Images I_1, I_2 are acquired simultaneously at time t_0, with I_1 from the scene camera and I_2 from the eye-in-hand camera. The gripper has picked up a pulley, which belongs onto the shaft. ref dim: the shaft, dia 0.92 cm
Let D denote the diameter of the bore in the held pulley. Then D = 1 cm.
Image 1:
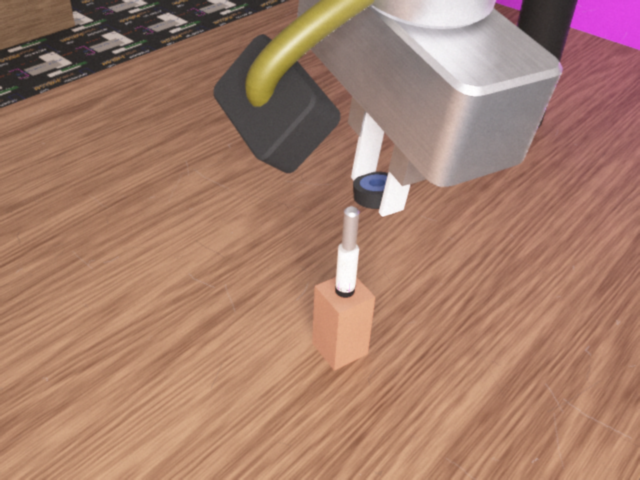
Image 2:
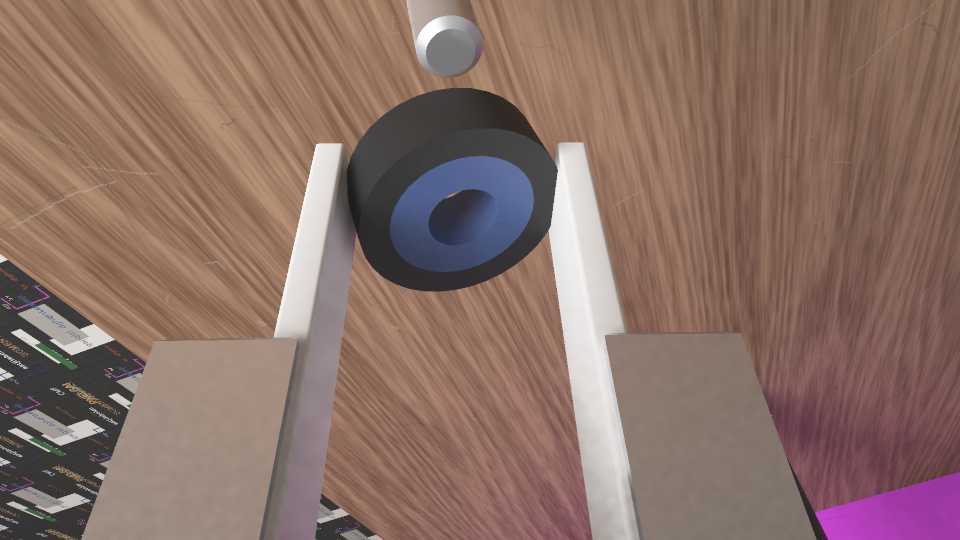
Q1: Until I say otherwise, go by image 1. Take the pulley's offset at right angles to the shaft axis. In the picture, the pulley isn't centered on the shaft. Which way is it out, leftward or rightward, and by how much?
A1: Rightward, 14 mm
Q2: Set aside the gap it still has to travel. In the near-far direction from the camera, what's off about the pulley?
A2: It's too far from the camera.
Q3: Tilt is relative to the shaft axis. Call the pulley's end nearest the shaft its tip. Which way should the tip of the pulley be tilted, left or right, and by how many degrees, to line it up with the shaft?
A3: Left, 6 degrees
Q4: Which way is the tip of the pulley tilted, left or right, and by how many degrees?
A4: Right, 6 degrees
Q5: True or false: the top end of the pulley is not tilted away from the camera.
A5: False
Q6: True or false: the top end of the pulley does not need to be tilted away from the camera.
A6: True
